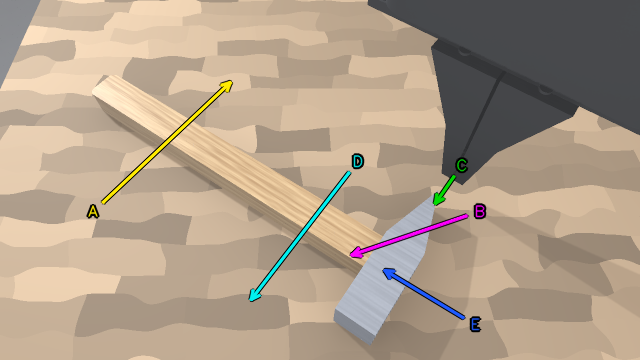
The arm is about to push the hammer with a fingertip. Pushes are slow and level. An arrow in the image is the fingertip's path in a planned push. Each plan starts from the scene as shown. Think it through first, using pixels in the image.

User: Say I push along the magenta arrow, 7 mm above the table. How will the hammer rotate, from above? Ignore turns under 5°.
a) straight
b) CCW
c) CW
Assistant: Center of mass: (363, 255)
Path: (466, 215) to (352, 254)
Looking along the push, its line passes 3 mm right of the center of mass.
The fingertip meets that side 38° from head-on, so it slides along it, and the force ends up right of the center of mass.
That turns it counterclockwise.
Answer: b

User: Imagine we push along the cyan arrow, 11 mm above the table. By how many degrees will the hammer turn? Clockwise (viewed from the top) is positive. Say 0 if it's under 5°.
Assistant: Center of mass: (363, 255)
Path: (348, 172) to (251, 299)
Looking along the push, its line passes 34 mm right of the center of mass.
Pushing on the right turns it counterclockwise.
Answer: -59
